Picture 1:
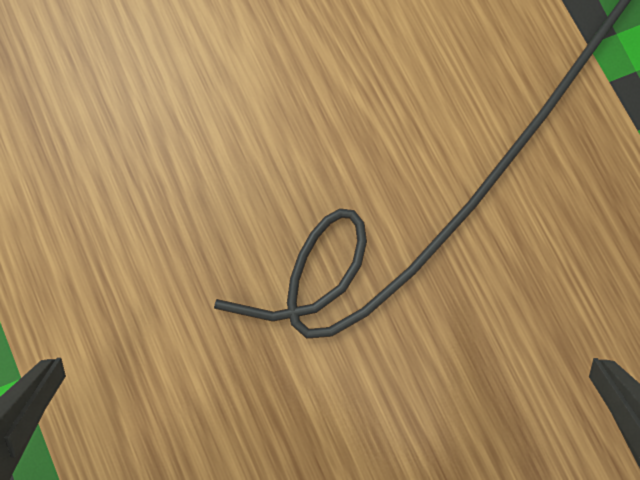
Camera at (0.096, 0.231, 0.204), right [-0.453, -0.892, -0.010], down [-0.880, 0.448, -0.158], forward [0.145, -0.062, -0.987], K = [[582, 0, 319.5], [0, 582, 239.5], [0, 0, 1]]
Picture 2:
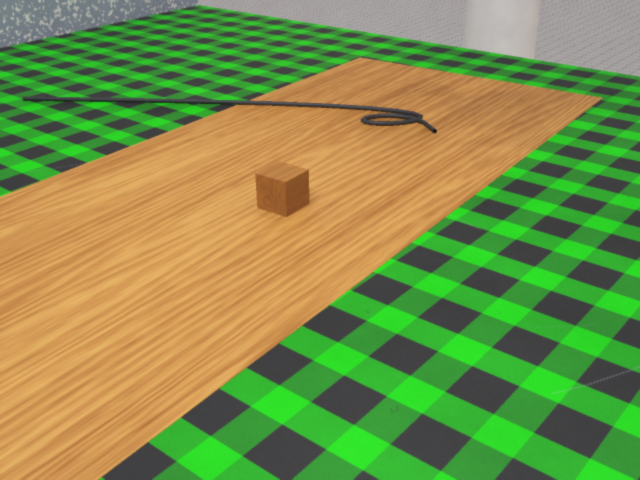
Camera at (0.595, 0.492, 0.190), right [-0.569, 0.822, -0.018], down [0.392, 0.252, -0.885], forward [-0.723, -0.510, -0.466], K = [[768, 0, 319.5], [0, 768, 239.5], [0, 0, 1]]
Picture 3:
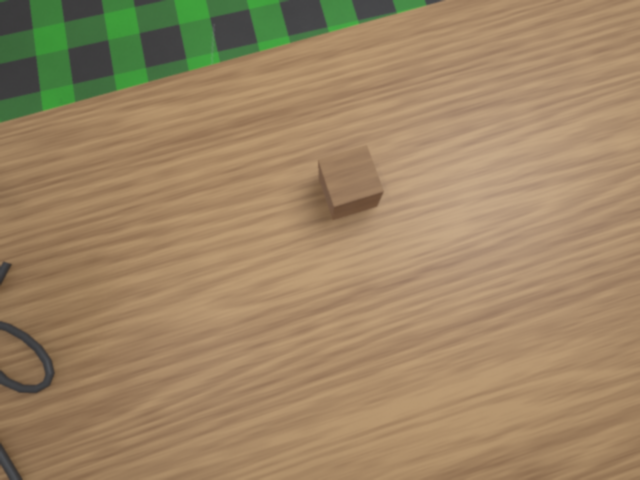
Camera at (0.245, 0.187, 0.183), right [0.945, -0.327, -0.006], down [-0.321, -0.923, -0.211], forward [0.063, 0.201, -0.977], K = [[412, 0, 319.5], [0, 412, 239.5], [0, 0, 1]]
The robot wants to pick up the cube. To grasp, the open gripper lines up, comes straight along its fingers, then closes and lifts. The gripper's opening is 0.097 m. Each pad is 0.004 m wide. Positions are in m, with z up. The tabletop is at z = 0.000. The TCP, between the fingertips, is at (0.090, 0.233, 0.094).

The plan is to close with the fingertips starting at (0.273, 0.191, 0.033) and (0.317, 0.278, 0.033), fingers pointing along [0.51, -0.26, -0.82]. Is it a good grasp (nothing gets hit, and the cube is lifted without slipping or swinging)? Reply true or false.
false
